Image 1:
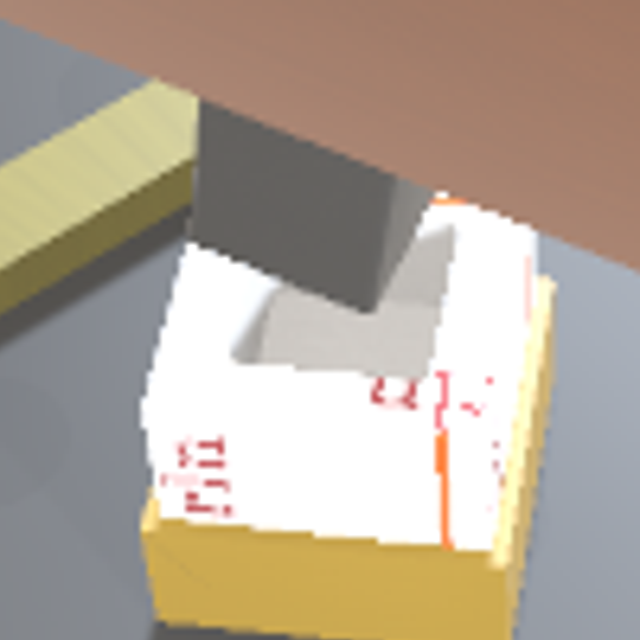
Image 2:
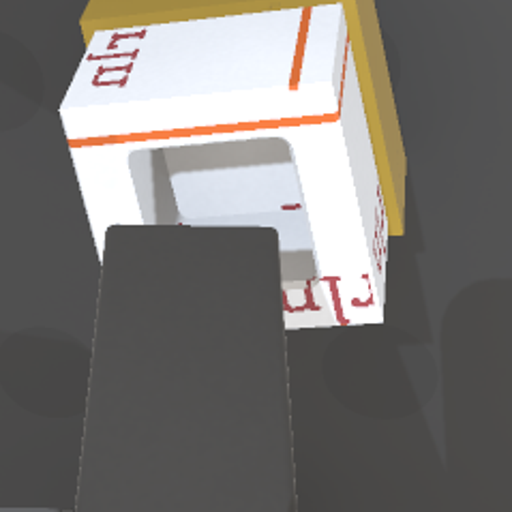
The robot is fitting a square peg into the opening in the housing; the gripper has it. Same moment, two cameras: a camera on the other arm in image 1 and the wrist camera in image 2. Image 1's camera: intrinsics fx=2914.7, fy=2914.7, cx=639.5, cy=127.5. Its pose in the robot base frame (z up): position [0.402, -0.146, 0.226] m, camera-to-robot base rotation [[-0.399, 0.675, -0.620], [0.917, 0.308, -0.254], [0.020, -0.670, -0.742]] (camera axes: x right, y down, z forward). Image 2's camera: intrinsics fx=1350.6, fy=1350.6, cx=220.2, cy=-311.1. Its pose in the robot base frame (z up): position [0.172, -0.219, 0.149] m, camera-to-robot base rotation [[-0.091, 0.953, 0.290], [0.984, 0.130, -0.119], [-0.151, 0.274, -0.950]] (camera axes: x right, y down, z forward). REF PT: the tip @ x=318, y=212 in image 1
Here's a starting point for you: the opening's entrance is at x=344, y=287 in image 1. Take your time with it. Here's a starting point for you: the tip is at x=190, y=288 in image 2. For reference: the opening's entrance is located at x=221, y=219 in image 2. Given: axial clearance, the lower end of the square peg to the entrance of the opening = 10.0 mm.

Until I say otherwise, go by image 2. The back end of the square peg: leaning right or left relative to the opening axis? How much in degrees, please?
Right, 9.2°
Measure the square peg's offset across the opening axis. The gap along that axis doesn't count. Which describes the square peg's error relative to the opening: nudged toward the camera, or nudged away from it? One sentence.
It's nudged away from the camera.
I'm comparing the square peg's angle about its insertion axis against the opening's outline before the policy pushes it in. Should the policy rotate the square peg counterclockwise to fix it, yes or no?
Yes.
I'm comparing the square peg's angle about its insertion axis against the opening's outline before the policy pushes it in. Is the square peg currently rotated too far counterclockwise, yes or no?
No.
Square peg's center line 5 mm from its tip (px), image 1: x=323, y=177
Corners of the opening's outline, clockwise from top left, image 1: x=264, y=201, x=459, y=219, x=429, y=377, x=224, y=357
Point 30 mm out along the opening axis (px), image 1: x=323, y=45
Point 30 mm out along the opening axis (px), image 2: x=166, y=452
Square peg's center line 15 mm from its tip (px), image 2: x=188, y=414
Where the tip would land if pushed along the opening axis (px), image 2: x=207, y=222
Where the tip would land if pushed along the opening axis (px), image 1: x=326, y=287
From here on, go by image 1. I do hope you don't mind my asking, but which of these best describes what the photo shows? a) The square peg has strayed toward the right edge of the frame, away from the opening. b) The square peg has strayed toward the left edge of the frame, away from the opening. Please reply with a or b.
b
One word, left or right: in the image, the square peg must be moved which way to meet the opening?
right
